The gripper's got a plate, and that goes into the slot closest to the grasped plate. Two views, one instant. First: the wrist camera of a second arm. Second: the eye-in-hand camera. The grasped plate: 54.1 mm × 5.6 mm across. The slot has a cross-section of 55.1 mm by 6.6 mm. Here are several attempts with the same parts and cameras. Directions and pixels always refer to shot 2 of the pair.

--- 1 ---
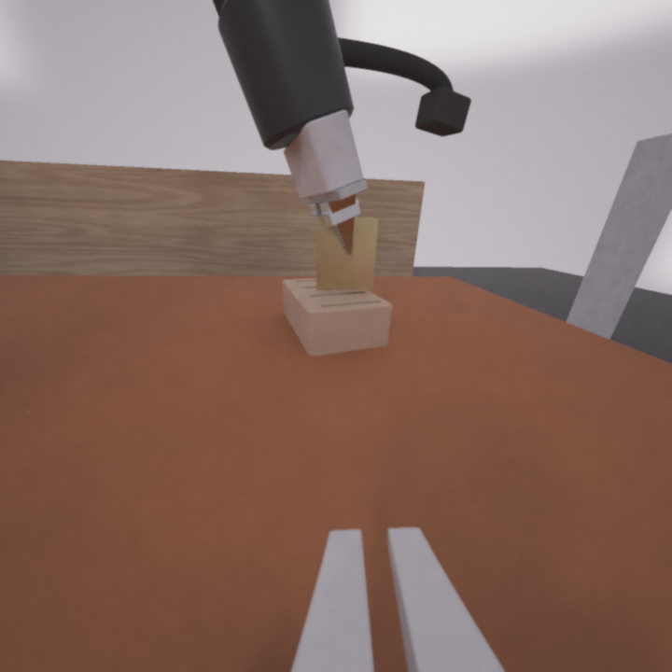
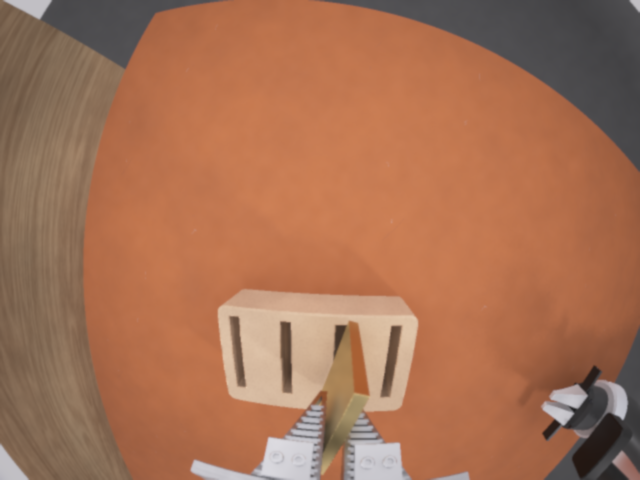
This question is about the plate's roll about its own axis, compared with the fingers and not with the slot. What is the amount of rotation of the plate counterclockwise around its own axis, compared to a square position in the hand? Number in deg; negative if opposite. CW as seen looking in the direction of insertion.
-15
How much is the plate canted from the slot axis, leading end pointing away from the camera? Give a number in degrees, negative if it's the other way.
0
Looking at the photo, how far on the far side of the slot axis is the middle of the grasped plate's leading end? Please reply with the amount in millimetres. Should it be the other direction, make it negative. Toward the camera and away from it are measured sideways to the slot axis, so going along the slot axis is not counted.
-5.8
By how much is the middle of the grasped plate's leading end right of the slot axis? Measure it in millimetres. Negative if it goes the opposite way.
-0.1
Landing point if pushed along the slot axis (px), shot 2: [338, 357]

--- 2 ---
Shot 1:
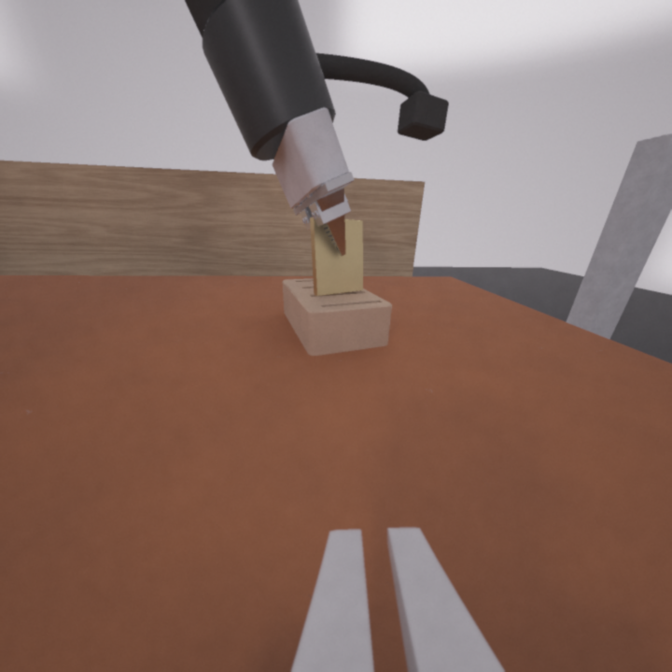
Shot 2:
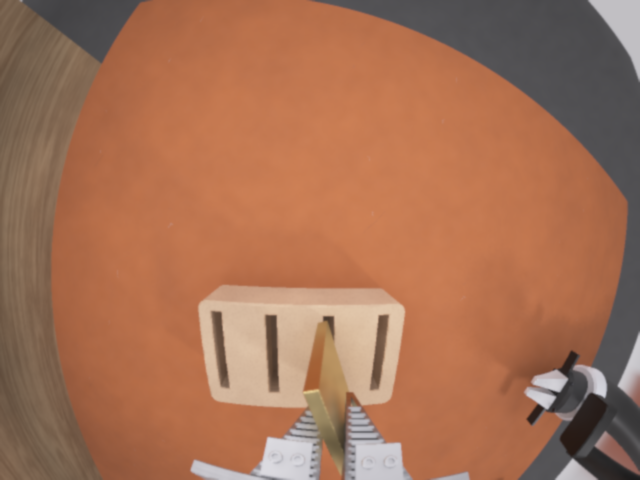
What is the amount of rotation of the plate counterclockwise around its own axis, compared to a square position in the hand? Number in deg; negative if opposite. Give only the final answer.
18
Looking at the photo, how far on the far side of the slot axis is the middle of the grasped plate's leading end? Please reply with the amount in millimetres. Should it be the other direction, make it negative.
1.9
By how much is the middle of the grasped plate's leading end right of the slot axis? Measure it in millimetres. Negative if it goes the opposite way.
4.2
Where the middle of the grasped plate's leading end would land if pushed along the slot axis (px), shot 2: [334, 359]

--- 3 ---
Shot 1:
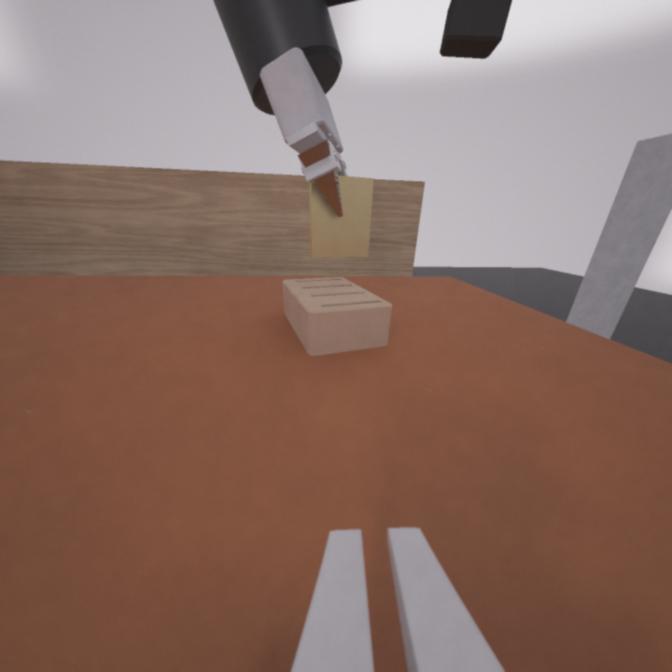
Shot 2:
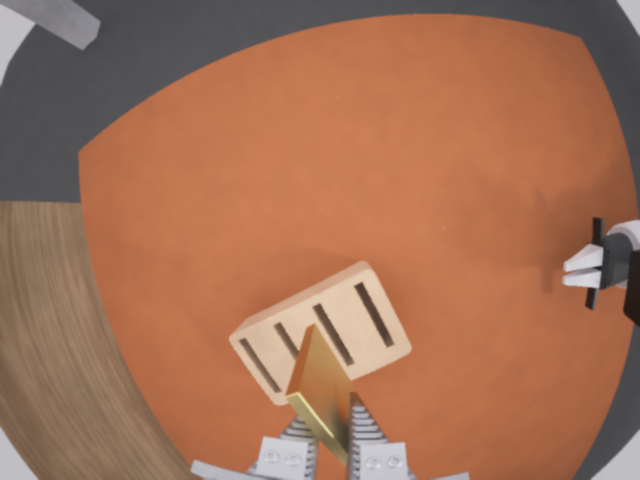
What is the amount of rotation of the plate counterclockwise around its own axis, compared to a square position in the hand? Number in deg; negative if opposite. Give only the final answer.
30
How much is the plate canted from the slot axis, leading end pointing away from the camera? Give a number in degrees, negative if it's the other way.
0
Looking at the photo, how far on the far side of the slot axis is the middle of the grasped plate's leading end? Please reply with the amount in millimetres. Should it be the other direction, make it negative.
0.0
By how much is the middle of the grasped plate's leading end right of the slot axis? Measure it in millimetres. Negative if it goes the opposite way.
-0.1
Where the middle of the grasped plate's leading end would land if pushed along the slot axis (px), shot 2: [334, 336]
